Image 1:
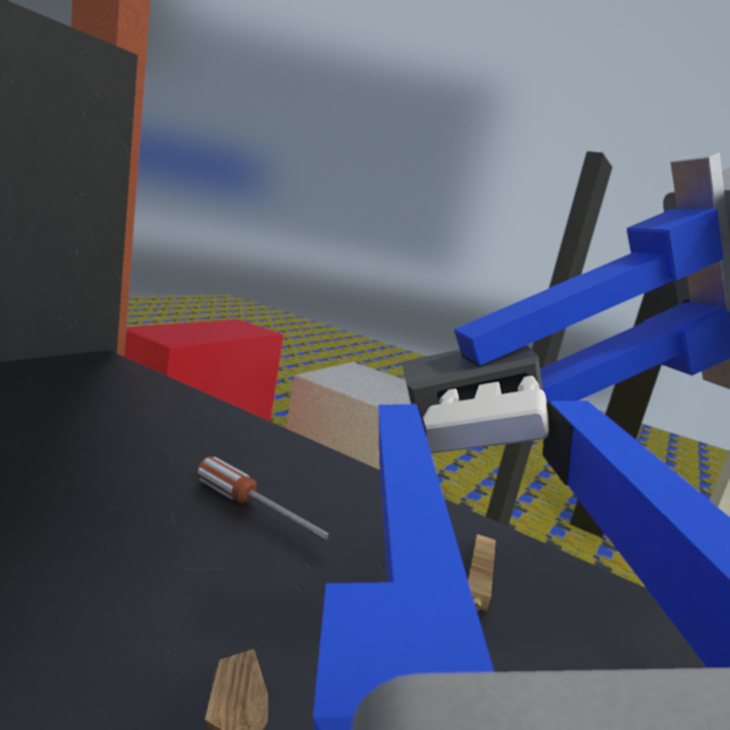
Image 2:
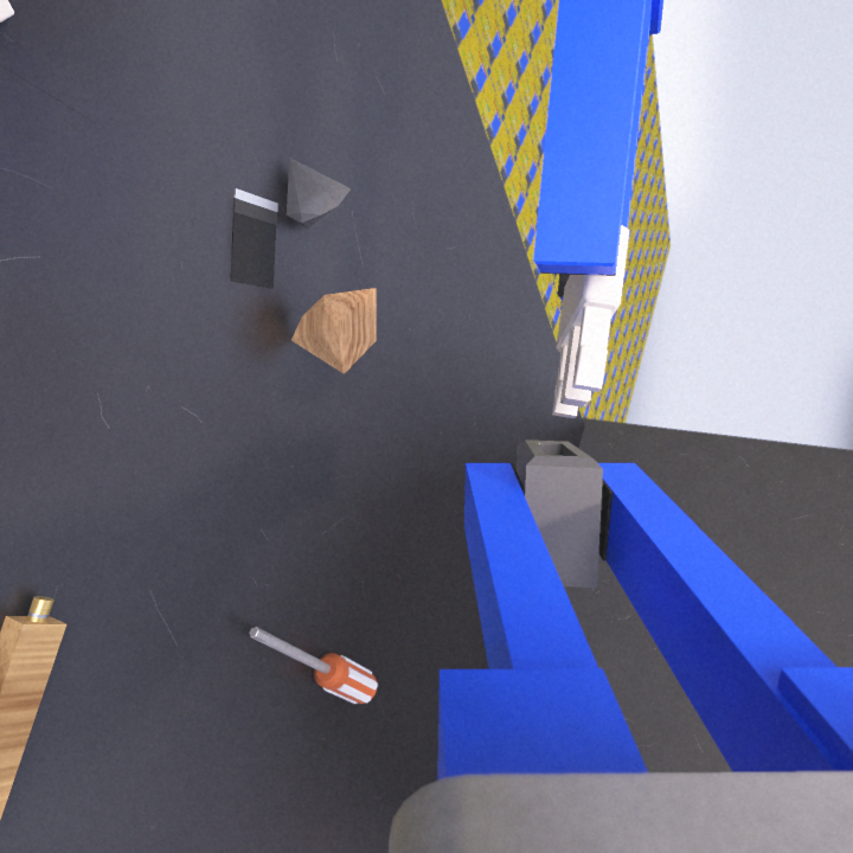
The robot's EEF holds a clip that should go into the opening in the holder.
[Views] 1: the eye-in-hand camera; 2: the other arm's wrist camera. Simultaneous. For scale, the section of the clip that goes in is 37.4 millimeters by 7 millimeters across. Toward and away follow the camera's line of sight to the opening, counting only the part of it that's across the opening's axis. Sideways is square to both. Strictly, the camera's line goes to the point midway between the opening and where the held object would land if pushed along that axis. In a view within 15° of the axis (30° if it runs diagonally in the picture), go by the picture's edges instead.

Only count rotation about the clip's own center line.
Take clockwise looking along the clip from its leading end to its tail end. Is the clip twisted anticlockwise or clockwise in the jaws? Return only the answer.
clockwise
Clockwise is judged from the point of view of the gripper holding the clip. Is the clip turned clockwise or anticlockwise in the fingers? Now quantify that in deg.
anticlockwise, 14 deg
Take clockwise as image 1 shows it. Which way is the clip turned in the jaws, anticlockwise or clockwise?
anticlockwise
